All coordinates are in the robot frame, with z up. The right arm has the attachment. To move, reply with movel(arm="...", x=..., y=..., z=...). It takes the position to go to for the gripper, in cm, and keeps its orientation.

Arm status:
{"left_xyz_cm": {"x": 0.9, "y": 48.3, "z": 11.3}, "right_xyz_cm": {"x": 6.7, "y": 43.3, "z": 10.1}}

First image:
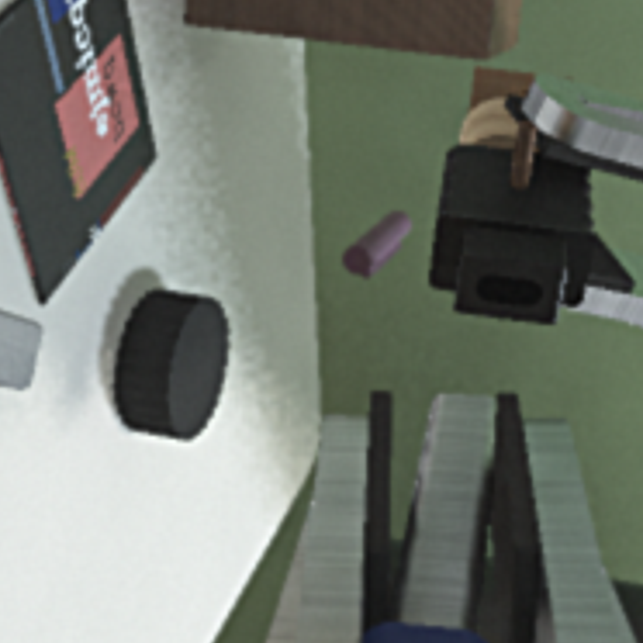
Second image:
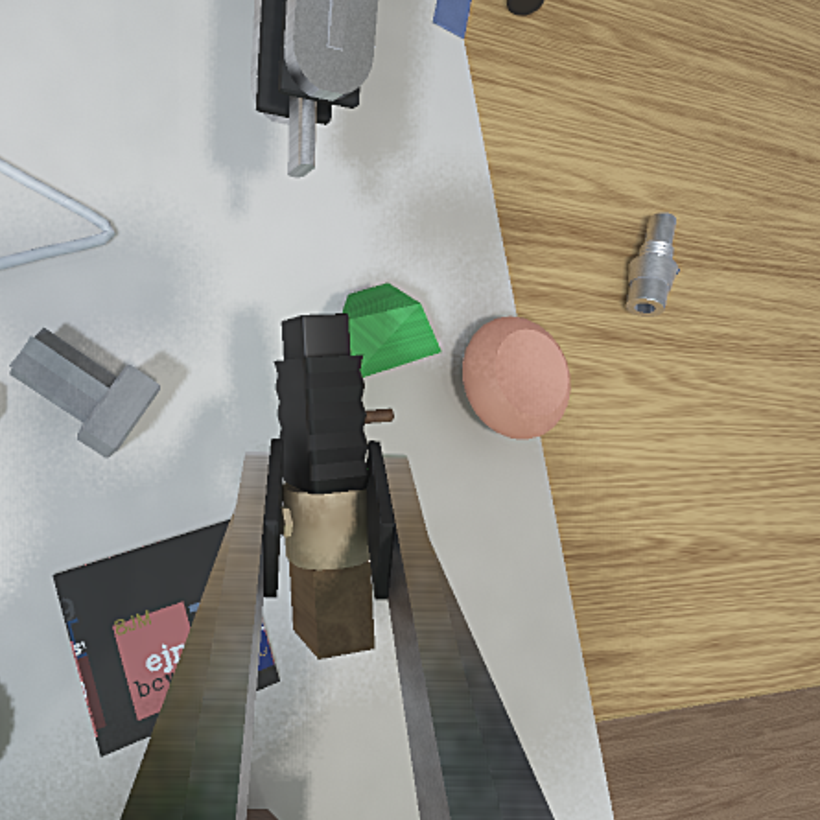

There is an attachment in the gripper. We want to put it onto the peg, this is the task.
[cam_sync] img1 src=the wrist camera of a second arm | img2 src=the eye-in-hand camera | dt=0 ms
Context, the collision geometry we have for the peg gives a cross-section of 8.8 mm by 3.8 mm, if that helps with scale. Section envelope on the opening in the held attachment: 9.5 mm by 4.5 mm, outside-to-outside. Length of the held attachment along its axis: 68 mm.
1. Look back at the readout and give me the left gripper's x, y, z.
{"x": 0.9, "y": 48.3, "z": 11.3}
